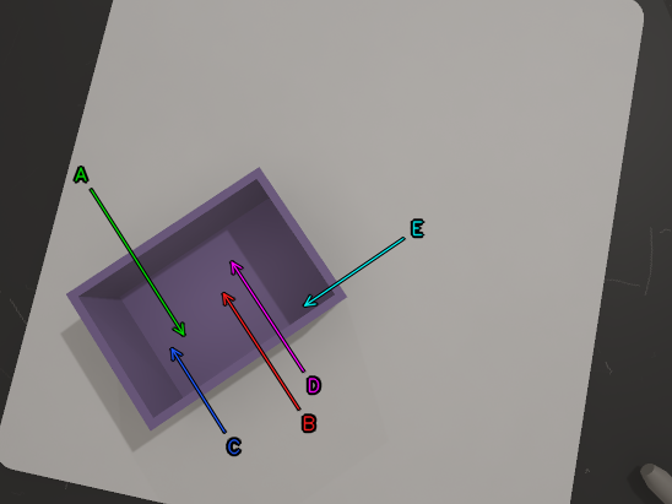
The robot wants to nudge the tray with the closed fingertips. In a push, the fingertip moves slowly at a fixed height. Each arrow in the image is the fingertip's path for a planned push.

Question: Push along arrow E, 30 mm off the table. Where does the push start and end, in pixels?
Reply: From [403, 238] to [305, 305]

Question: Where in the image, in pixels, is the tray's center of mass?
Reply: [220, 295]

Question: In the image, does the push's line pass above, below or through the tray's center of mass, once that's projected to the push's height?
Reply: Below it

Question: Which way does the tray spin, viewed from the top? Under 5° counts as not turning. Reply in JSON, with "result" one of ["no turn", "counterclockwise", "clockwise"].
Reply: {"result": "clockwise"}
